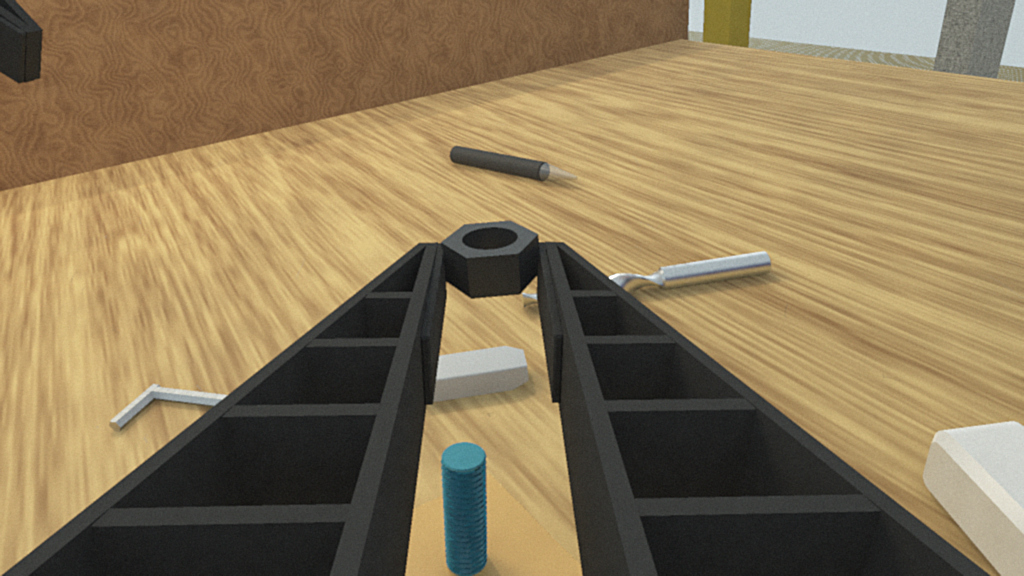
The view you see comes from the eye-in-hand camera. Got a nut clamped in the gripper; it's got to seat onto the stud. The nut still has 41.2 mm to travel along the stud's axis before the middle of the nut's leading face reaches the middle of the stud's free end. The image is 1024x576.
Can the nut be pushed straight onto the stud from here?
No. Swing the nut's rear end 4° to the right and 2° away from the viewer, pivoting on its leading end. Shift the nut 6.7 mm to the left and 1.7 mm toward the viewer. Then slide it straight on.
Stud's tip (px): [463, 455]
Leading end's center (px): [492, 278]
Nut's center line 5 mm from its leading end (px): [491, 254]
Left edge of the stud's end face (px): [441, 456]
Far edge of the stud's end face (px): [463, 441]
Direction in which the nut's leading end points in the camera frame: [0.05, 0.89, 0.45]
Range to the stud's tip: 15.2 cm
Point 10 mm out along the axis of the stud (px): [462, 417]
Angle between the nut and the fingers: 88°
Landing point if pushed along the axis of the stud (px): [494, 449]
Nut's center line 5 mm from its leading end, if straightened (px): [492, 254]
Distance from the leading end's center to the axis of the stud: 6.9 mm
